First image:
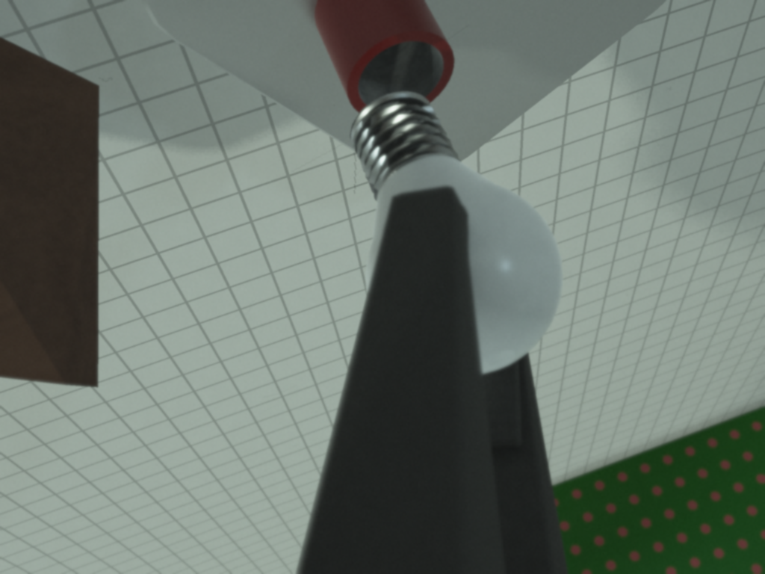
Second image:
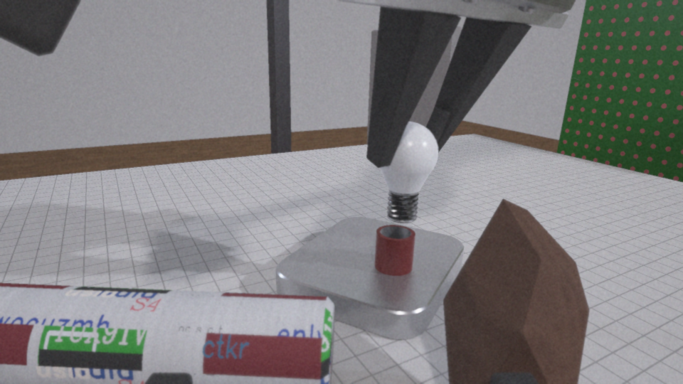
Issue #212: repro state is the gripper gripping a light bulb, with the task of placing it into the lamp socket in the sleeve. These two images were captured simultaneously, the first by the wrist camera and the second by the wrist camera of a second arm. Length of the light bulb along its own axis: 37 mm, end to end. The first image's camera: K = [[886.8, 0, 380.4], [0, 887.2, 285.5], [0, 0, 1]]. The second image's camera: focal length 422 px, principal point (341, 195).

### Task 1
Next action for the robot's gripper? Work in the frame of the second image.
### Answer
Shift the light bulb 0.19 cm left and 0.39 cm farther from the camera. Then slide it straight in.
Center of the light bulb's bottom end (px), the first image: (390, 123)
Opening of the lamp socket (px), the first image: (401, 77)
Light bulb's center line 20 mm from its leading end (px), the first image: (444, 238)
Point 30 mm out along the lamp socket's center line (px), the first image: (483, 243)
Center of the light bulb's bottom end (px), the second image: (401, 217)
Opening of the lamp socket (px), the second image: (395, 232)
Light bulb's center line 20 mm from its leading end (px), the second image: (405, 168)
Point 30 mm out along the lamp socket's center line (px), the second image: (400, 160)
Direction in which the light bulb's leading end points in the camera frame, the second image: [-0.02, 0.95, 0.33]
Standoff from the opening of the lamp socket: 0.80 cm
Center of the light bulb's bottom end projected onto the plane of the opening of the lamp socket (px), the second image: (400, 236)
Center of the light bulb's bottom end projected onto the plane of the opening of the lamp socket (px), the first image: (371, 82)
